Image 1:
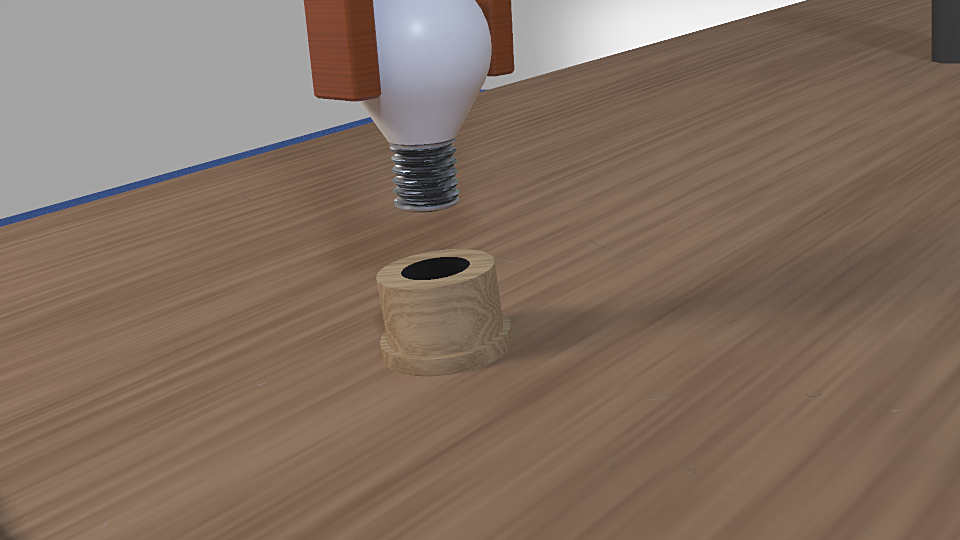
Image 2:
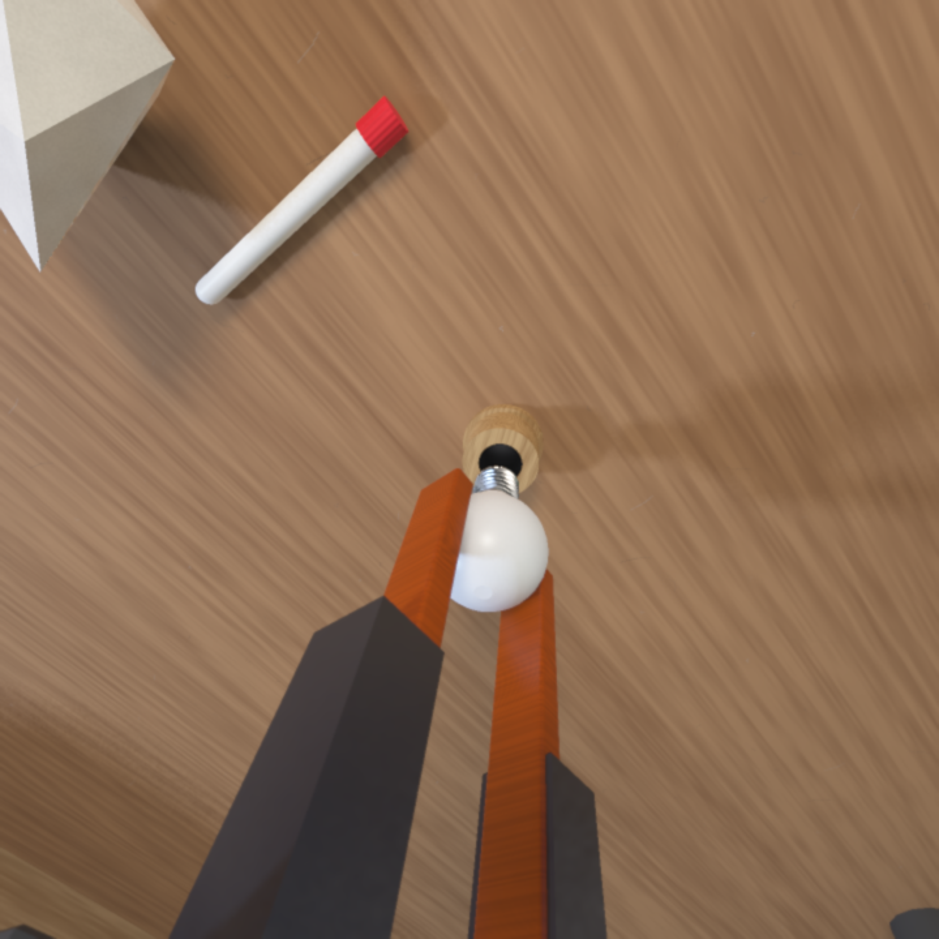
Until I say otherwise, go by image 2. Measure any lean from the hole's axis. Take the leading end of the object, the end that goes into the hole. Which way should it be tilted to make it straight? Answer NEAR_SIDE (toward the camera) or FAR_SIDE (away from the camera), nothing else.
FAR_SIDE
